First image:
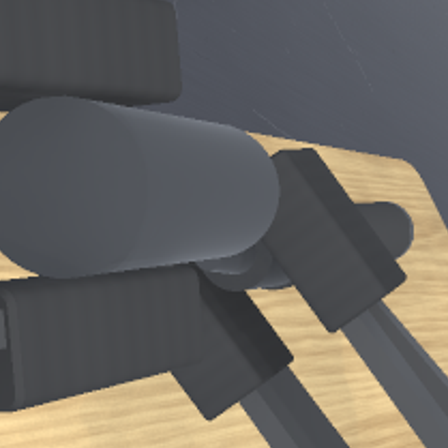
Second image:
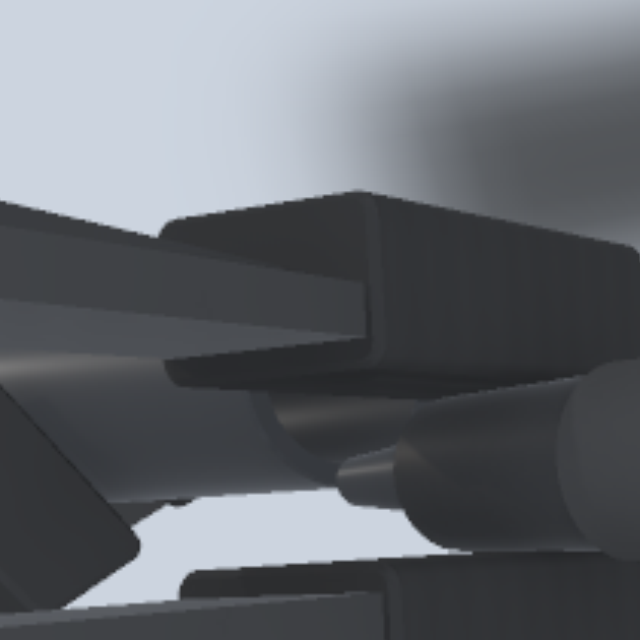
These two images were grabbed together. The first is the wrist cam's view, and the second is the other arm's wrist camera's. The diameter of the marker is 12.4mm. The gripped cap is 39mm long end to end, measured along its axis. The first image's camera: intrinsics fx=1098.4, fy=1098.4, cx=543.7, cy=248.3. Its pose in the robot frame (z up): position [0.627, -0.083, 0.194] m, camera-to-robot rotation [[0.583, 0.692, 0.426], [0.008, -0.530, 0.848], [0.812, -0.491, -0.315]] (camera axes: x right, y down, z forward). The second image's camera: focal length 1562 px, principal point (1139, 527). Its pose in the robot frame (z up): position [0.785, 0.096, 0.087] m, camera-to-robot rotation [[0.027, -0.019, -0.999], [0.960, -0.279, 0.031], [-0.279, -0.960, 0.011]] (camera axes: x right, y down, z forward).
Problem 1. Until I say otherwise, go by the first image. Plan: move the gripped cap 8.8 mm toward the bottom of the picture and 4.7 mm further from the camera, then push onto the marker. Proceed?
Yes. It's already straight, so go ahead.
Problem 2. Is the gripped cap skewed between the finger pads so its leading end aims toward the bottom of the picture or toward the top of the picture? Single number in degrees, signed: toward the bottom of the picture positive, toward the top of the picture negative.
0.3
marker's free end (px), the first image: (207, 257)
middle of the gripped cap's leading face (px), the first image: (215, 190)
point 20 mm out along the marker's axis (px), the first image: (142, 266)
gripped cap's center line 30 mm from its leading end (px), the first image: (103, 188)
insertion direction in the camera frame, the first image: [0.08, -0.05, 1.00]
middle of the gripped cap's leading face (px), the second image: (344, 379)
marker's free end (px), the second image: (358, 481)
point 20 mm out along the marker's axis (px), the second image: (184, 494)
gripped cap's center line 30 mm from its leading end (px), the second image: (107, 404)
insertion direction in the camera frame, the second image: [0.91, -0.04, -0.41]
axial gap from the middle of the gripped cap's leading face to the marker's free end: 7.2 mm
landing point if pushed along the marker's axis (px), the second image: (408, 372)
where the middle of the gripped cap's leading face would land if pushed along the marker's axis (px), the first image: (235, 191)
